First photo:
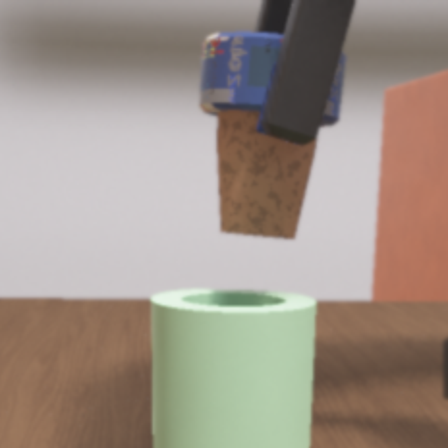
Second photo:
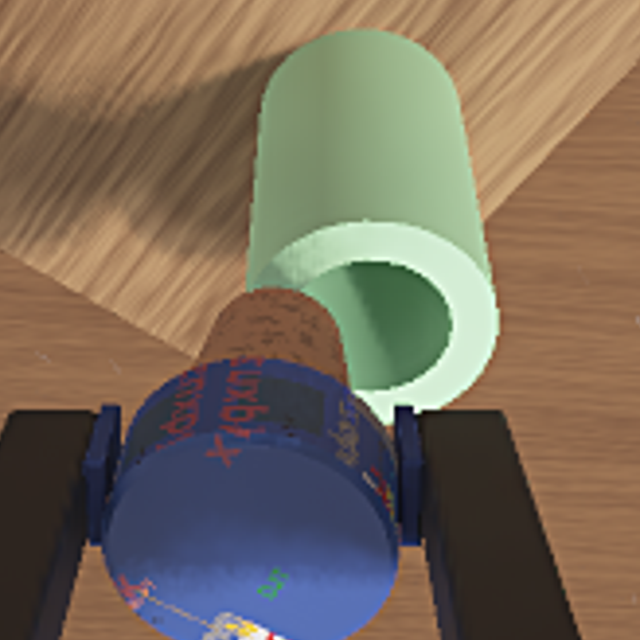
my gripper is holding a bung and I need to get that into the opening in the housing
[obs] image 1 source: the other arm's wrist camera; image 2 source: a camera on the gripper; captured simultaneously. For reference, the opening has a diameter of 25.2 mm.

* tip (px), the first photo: (257, 235)
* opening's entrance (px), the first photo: (233, 299)
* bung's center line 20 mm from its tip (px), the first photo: (265, 150)
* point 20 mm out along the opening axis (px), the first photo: (235, 212)
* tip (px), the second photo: (276, 343)
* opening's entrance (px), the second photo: (369, 328)
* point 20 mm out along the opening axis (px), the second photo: (373, 415)
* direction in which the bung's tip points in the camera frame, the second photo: [0.06, -0.46, 0.89]
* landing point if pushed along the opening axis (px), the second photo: (279, 286)
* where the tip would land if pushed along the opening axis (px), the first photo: (256, 292)
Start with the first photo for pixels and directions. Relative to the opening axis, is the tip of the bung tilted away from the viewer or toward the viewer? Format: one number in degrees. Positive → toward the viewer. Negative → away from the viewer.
3
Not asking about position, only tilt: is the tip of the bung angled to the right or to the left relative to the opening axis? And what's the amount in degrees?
4° left
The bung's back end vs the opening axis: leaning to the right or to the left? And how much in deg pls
4° right
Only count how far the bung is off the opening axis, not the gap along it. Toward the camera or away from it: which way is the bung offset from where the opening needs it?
Away
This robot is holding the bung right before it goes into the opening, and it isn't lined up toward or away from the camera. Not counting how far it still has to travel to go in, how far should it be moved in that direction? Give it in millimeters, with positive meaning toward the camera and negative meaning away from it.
+14.9 mm
